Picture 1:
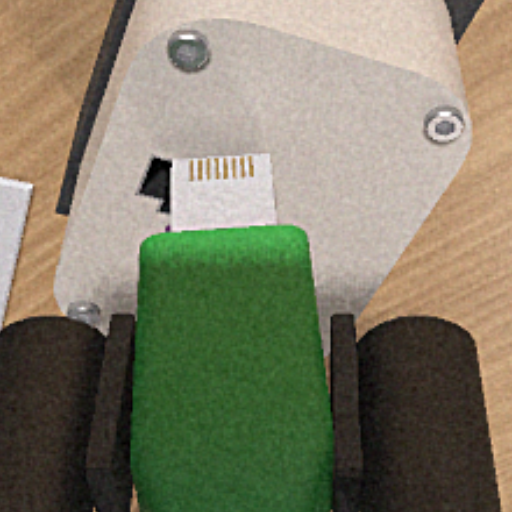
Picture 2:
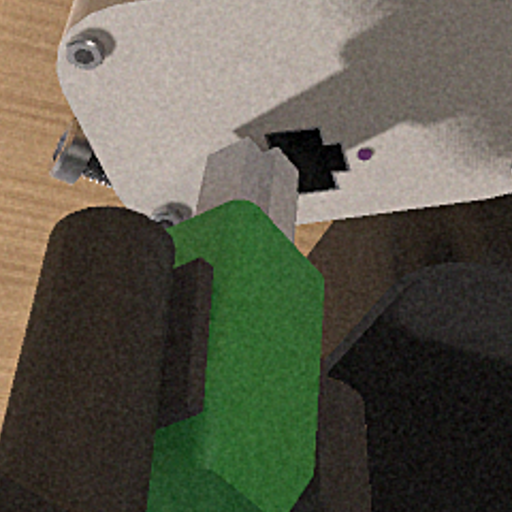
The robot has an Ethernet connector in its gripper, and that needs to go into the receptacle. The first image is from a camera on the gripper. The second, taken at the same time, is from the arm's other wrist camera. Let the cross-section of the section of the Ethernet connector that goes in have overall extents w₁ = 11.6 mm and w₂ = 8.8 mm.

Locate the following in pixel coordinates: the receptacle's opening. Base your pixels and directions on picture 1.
[191, 187]
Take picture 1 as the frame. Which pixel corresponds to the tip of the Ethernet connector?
[222, 175]
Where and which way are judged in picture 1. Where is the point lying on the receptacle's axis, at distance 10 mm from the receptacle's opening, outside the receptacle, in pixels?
[185, 247]
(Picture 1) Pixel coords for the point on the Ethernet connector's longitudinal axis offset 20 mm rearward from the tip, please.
[228, 307]
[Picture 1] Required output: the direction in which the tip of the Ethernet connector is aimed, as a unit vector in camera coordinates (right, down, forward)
[-0.09, -0.63, 0.77]
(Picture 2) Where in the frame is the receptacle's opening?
[302, 162]
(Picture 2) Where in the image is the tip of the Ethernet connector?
[253, 173]
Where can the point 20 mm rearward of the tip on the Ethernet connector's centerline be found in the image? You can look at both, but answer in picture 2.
[235, 291]
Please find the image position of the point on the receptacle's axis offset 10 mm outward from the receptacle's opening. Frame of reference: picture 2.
[302, 219]
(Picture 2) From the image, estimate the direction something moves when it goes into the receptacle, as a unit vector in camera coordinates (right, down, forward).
[0.02, -0.66, 0.75]
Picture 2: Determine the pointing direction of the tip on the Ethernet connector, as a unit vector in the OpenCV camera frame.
[0.08, -0.61, 0.79]
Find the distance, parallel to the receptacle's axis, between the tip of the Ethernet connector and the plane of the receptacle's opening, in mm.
2.8 mm
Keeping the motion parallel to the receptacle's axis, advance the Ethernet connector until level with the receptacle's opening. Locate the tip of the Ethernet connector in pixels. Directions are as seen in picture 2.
[254, 157]
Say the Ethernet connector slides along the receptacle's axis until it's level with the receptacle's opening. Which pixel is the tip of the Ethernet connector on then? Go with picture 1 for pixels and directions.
[223, 158]
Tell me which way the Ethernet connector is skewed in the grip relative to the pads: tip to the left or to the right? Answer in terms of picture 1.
left
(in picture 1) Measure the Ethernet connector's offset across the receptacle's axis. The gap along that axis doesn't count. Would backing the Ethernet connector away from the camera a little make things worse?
No
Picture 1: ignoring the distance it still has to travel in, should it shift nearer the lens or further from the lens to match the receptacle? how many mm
further from the lens, 5.4 mm
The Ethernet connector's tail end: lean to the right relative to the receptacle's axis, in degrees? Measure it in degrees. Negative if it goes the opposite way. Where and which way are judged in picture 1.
4.8
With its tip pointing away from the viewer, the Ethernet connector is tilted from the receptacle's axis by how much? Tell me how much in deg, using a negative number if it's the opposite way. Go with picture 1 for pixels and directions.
1.4
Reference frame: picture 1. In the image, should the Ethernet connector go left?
Yes
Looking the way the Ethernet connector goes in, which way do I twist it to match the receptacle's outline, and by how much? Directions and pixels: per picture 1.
Clockwise, 21.1°
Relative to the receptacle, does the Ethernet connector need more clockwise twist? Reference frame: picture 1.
Yes.
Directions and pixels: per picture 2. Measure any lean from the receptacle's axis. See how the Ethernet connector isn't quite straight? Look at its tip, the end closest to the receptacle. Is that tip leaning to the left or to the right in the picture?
Right
